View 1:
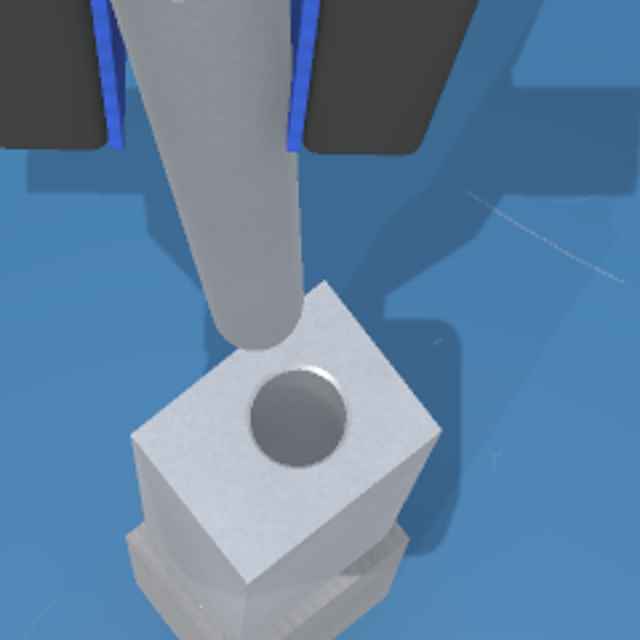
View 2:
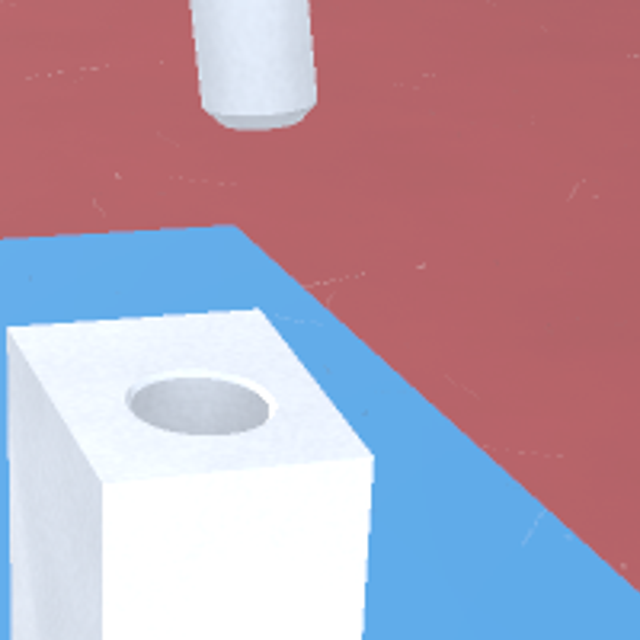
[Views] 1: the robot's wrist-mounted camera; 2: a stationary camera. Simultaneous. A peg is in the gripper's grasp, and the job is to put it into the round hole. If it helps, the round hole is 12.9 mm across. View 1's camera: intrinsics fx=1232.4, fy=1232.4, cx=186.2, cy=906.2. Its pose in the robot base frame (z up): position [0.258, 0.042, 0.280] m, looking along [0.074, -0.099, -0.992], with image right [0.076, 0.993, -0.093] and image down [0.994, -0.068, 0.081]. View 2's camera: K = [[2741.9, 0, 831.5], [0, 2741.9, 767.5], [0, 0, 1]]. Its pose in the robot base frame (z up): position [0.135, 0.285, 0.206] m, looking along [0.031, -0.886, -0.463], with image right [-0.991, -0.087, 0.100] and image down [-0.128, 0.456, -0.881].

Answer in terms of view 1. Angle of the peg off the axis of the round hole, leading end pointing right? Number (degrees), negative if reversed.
4

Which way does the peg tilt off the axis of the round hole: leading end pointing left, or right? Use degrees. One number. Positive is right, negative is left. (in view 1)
4

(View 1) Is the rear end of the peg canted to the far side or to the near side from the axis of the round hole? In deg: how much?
11° to the near side

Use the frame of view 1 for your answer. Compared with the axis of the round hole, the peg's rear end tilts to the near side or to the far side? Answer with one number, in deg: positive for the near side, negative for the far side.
11

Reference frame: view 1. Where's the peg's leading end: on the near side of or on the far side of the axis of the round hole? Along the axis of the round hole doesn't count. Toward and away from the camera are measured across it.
far side

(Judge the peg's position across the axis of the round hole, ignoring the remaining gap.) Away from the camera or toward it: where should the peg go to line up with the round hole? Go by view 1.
Toward it
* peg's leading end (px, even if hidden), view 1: (257, 305)
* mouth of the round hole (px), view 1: (298, 416)
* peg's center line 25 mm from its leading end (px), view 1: (244, 230)
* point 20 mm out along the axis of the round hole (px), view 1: (311, 352)
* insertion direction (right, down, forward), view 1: [0.02, -0.02, 1.00]
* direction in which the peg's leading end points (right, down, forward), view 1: [0.11, -0.20, 0.97]
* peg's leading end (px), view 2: (261, 120)
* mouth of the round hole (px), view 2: (201, 402)
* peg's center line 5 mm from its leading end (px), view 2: (256, 65)
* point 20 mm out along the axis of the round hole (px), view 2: (206, 202)
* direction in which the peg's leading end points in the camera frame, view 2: [0.02, 0.90, 0.44]
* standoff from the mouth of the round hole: 26.1 mm
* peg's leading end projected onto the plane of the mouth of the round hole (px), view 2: (252, 380)
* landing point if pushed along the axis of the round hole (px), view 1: (249, 396)
